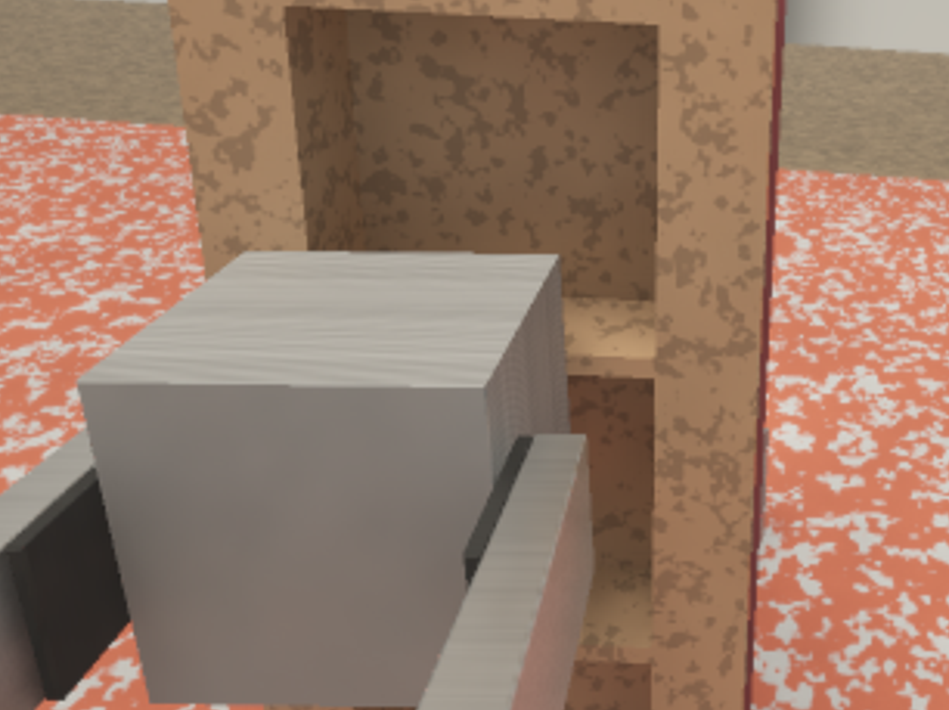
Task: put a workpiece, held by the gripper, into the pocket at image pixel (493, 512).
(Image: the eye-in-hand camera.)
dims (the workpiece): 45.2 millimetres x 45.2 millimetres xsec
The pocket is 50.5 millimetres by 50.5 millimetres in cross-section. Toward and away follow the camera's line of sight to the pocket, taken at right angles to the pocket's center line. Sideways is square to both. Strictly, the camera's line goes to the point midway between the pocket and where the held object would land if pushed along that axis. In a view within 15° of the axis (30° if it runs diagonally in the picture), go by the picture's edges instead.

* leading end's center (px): [418, 390]
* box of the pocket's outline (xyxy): [319, 362, 655, 647]
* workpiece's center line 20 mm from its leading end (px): [365, 469]
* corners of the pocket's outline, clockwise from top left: [319, 362], [655, 378], [651, 647], [346, 634]
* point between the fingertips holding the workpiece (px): [344, 501]
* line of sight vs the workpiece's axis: 36 degrees
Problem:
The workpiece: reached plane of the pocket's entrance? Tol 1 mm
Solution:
yes
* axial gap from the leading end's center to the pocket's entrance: 0 mm
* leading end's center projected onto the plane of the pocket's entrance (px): [419, 389]
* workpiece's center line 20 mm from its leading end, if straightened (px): [365, 469]
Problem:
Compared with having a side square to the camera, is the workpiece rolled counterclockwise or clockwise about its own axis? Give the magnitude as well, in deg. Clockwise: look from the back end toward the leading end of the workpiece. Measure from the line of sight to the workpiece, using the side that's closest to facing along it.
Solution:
35 degrees counterclockwise
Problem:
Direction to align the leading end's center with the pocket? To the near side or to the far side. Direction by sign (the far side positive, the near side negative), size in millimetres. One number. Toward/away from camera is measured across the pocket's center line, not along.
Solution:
14
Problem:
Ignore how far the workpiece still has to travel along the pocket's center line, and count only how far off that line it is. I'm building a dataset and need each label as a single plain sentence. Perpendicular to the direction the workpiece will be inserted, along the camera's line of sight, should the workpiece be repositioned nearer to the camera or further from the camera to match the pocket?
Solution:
It should be repositioned further from the camera.
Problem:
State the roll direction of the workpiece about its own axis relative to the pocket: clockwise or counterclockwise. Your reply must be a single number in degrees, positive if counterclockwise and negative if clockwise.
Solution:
2
